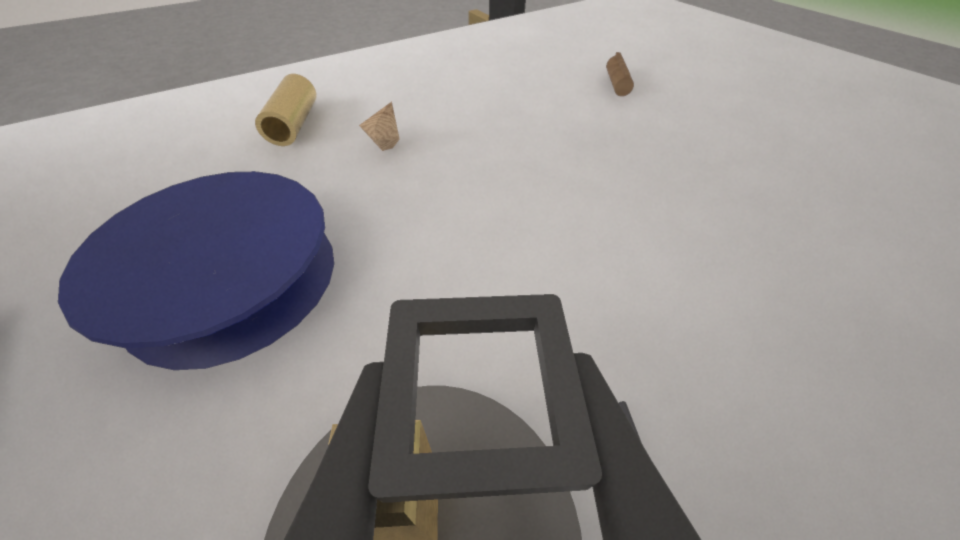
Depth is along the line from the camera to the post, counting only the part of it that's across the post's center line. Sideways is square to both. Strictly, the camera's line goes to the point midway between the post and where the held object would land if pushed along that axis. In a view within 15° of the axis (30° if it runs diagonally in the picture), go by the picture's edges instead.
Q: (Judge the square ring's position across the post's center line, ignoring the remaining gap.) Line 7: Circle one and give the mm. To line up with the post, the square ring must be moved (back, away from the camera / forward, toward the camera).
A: Forward, toward the camera, 1.8 mm
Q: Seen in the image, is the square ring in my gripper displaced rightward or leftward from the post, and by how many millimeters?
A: Rightward, 25.9 mm
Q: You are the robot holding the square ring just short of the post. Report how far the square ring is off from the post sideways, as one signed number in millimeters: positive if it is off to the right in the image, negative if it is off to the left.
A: +25.9 mm
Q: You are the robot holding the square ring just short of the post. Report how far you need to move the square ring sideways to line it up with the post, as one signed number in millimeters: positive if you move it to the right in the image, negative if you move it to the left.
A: -25.9 mm
